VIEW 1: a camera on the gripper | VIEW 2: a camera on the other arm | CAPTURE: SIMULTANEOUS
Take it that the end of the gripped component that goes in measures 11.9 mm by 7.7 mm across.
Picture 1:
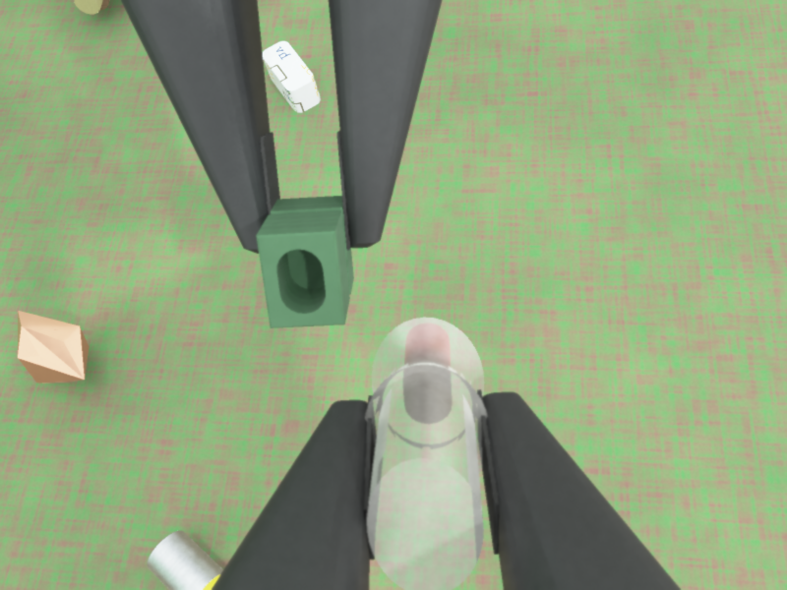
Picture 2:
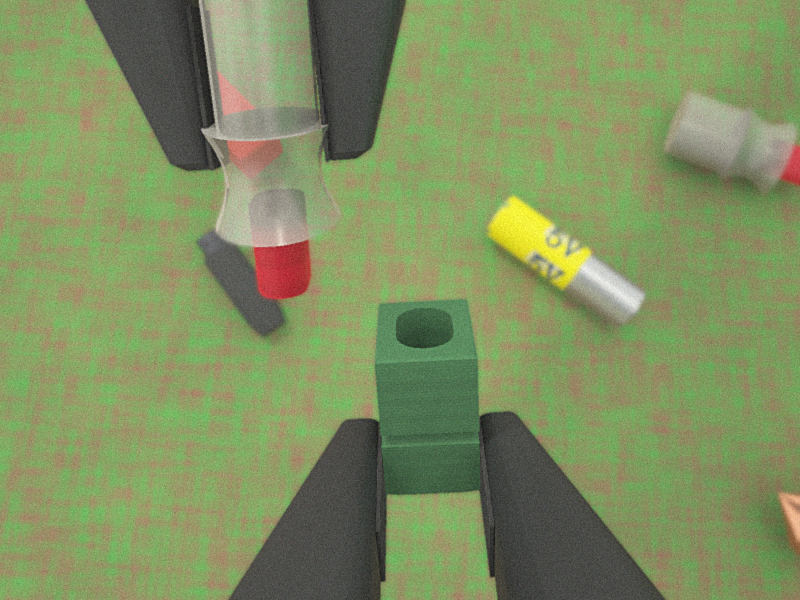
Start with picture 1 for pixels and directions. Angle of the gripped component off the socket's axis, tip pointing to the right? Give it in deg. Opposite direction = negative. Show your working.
Tip at [428, 350]
30 mm back along its center line: [426, 456]
If it were straight, that would be at [432, 452]
The difference has a component of 4.9 px to the left
At about 7.09 px/mm, that's 4.9 / 7.09 = 0.7 mm
Its back end leans asin(0.7 / 30) = 1° that way, so its tip points to the right
Answer: +1
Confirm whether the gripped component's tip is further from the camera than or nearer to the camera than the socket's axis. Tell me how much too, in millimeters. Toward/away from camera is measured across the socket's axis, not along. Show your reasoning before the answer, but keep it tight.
Picture 1: tip at [428, 350], socket at [301, 282]
Picture 2: tip at [286, 284], socket at [424, 327]
Let g be the gap along the axis, d the offset away from picture 1's camera, and s the offset to the right in picture 1
s ≈ 23.7 mm
In picture 1 it looks 3.9 mm out along the axis: 0.41 g + 0.89 d - 0.2 s = 3.9
In picture 2 it looks 7.8 mm out along the axis: 0.88 g + 0.46 d + 0.1 s = 7.8
Solving: g = 1.4 mm, d = 9.0 mm
Answer: Further, 9.0 mm
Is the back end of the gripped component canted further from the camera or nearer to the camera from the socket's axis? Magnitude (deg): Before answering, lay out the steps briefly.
If it were straight, the gripped component would be seen about 28° from end-on
It's seen about 30° from end-on
Its back end leans 30 - 28 = 2° further from the camera, so its tip points nearer to the camera
Answer: Further, 2°
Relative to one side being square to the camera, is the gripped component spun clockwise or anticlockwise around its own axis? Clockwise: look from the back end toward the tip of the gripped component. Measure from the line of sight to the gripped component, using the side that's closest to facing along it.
Anticlockwise
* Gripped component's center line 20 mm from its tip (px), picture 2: [272, 158]
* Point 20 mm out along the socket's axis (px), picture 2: [417, 189]
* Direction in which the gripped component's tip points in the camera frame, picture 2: [0.03, 0.91, 0.42]
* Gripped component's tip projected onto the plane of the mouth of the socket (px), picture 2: [287, 293]
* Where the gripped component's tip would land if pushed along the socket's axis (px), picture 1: [428, 346]
